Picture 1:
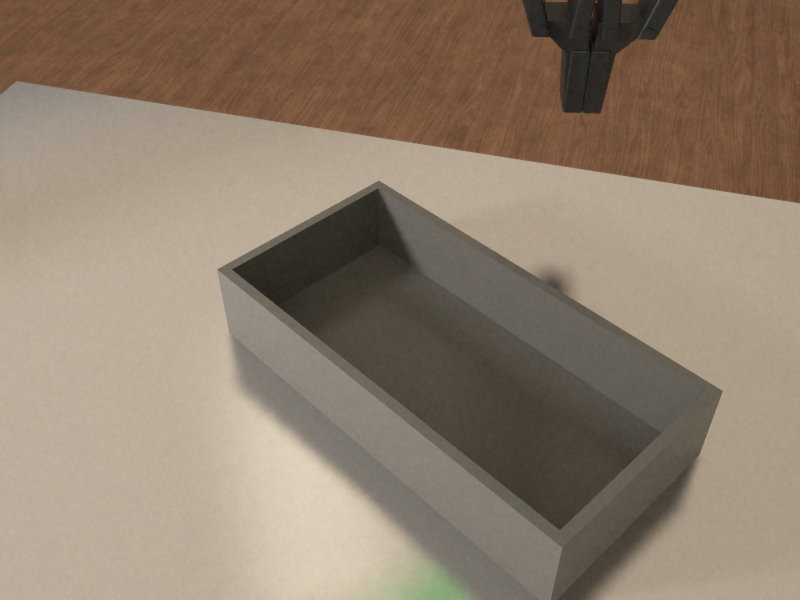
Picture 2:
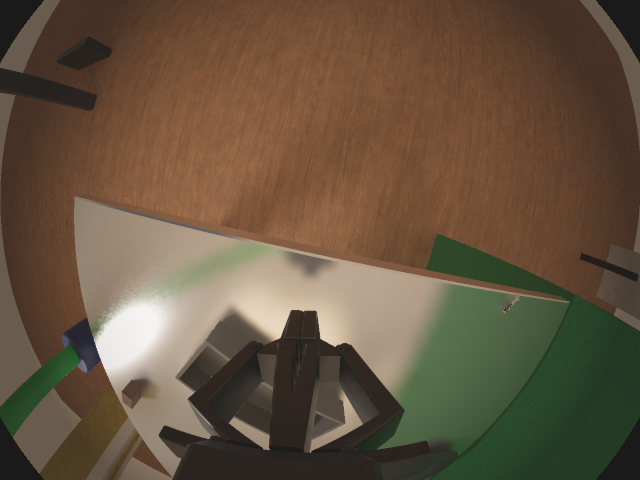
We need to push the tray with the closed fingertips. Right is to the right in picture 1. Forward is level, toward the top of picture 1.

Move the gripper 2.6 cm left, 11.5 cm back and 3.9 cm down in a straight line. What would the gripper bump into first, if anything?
The tray
